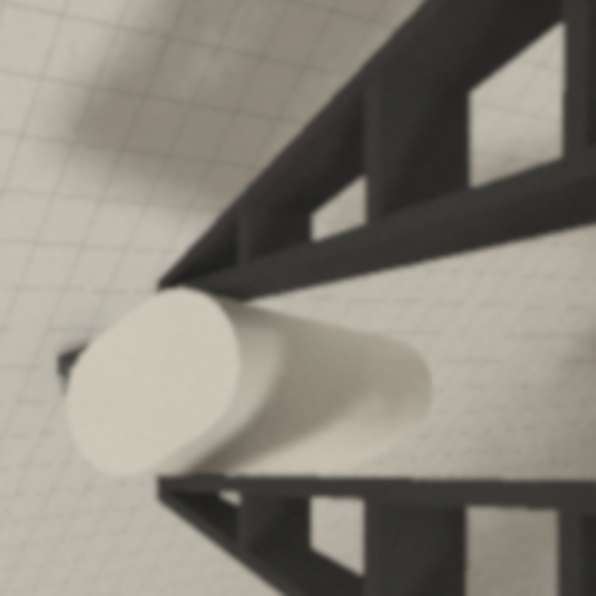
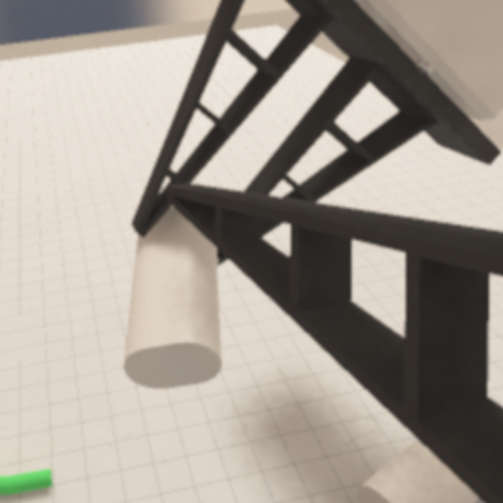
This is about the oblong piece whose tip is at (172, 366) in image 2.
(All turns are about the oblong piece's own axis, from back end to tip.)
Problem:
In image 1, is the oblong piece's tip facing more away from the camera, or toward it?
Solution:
Away
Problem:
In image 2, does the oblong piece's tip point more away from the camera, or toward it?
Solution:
Toward
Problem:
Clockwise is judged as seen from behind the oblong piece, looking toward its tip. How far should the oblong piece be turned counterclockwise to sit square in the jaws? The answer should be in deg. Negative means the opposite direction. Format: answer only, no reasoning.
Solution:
-28
